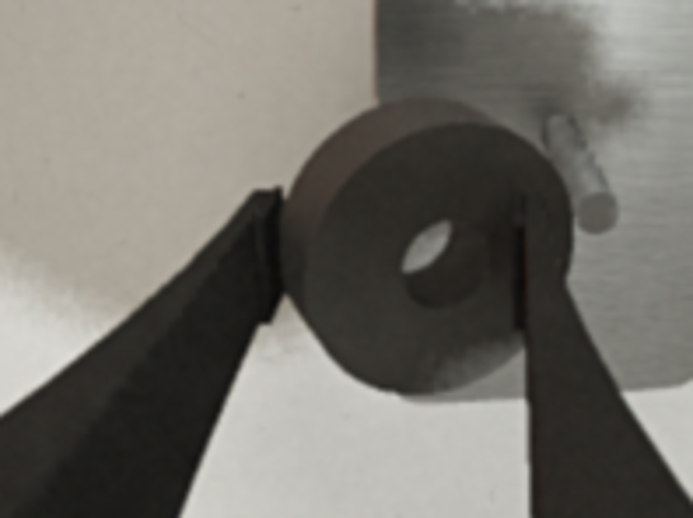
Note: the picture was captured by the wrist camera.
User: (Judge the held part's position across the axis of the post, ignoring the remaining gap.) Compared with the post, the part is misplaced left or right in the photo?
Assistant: Left

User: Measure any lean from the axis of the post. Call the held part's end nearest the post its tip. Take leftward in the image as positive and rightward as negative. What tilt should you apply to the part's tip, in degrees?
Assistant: -20°

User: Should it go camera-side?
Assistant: No.

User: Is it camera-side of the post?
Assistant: Yes.
